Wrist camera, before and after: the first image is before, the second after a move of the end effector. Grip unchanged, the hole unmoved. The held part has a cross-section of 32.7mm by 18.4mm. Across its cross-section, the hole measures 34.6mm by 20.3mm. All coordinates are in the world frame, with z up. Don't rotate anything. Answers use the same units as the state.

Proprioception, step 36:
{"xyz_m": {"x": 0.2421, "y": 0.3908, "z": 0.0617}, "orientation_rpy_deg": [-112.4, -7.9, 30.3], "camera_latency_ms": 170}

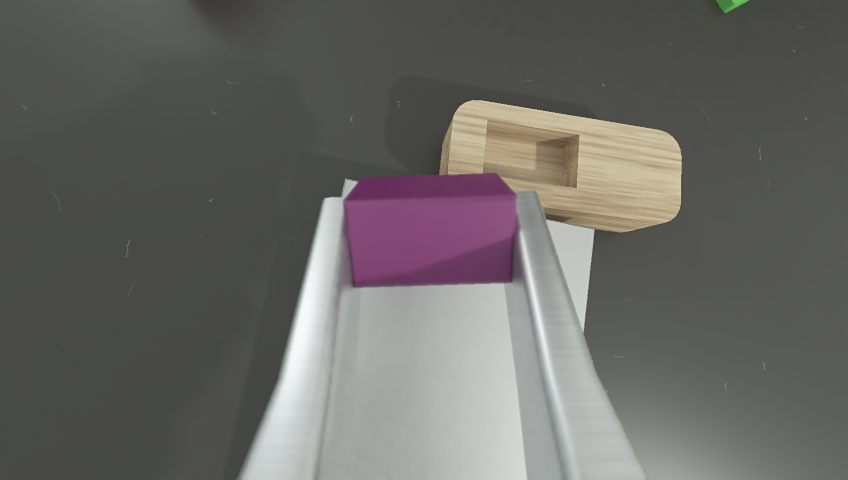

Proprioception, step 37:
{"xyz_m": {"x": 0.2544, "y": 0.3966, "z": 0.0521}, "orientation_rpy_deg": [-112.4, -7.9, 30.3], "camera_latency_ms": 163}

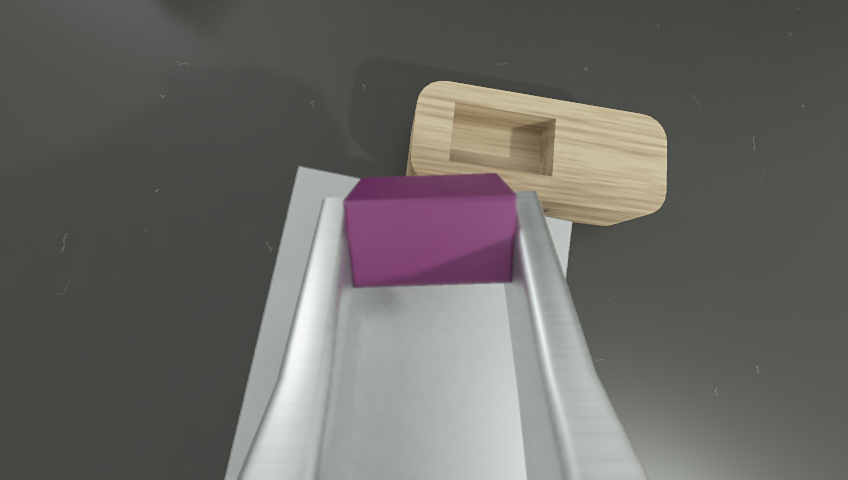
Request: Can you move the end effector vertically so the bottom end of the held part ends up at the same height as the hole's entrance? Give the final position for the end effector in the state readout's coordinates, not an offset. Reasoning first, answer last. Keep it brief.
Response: Now at {"x": 0.2544, "y": 0.3966, "z": 0.0521}
Move by {"x": 0.0000, "y": 0.0000, "z": -0.0212}
x: 0.2544 + 0.0000 = 0.2544
y: 0.3966 + 0.0000 = 0.3966
z: 0.0521 - 0.0212 = 0.0309
Answer: {"x": 0.2544, "y": 0.3966, "z": 0.0309}
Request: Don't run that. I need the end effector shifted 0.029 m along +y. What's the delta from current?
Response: {"x": 0.0000, "y": 0.0290, "z": 0.0000}
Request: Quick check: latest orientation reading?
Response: [-112.4, -7.9, 30.3]
